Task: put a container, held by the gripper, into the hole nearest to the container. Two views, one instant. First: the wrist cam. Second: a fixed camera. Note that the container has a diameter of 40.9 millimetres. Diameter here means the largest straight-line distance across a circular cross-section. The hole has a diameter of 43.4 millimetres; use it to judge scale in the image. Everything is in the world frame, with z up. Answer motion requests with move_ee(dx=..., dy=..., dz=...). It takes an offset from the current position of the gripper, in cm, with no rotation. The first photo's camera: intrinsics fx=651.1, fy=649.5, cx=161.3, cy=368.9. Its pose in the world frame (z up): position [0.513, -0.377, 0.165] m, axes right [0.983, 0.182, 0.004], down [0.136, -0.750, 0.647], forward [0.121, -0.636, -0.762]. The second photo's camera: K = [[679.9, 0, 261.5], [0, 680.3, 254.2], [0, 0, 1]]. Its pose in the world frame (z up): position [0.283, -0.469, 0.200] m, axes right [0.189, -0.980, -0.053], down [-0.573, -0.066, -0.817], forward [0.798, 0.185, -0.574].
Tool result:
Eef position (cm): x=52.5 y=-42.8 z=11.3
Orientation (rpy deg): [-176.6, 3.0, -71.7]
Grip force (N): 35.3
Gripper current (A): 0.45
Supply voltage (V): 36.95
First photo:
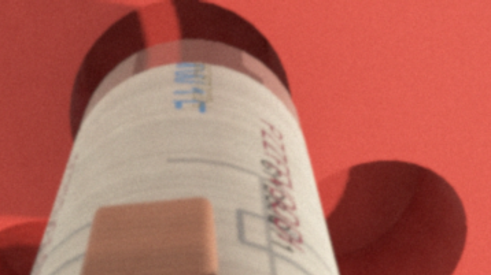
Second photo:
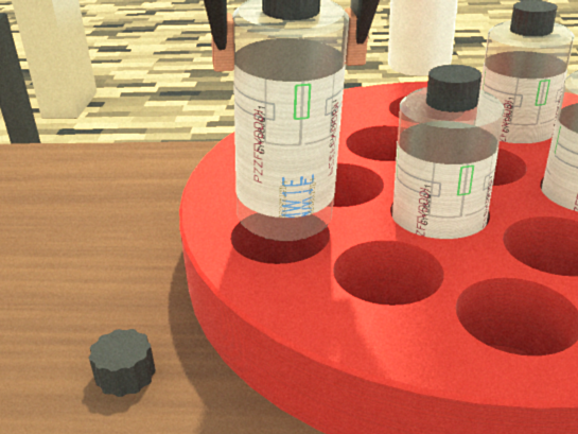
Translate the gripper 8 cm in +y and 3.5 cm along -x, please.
move_ee(dx=-3.5, dy=8.0, dz=0.0)
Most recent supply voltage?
36.95 V
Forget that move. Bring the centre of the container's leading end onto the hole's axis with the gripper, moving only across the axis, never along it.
move_ee(dx=-0.2, dy=0.2, dz=0.0)
